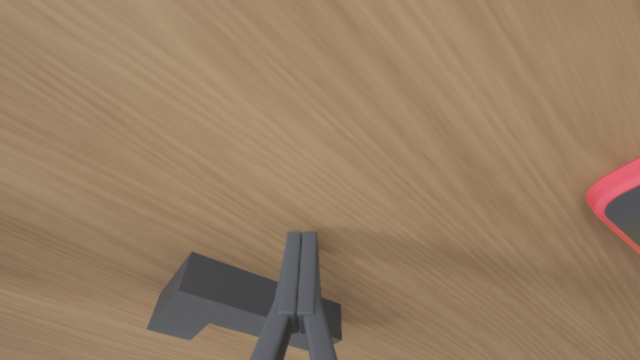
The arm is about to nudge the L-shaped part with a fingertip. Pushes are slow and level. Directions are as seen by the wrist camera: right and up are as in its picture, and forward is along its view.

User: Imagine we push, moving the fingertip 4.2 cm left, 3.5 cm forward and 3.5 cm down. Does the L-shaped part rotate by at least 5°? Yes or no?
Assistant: Yes

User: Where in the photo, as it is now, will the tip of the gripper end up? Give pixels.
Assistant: (220, 303)

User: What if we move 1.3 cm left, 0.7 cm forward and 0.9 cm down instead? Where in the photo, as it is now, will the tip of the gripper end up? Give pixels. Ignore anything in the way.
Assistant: (270, 261)
